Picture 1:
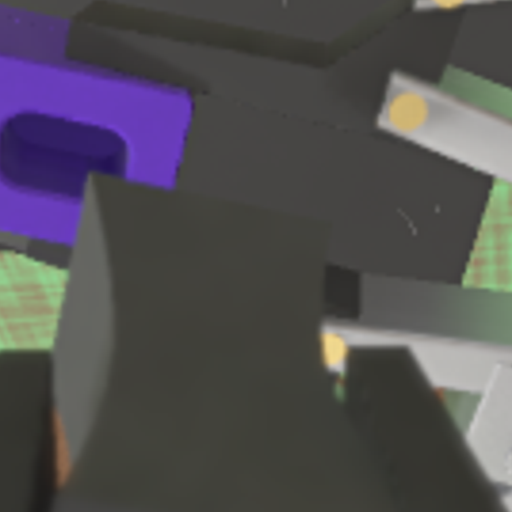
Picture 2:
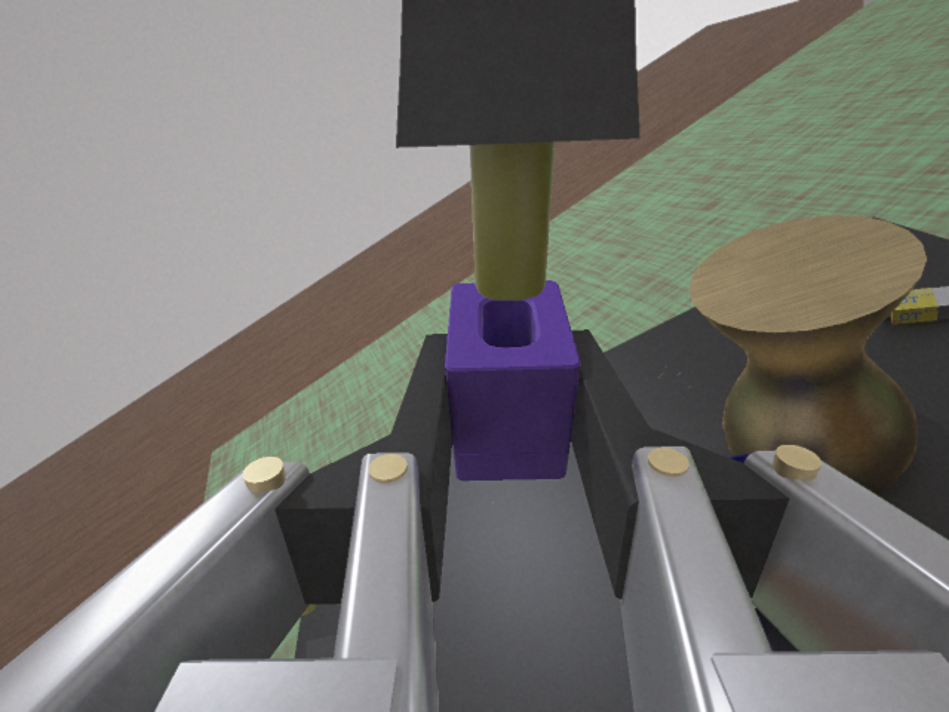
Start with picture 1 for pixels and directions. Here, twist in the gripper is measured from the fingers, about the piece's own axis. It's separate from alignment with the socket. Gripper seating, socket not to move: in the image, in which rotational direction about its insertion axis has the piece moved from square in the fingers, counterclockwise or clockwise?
Clockwise
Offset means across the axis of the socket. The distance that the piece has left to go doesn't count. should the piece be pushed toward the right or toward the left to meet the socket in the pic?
toward the left
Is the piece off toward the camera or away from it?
away
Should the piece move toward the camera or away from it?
toward
